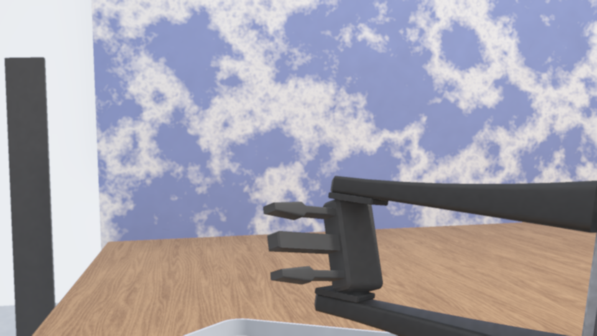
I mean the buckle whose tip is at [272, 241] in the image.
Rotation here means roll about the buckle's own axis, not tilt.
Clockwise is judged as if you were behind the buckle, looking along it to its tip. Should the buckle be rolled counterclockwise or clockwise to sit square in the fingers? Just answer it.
counterclockwise
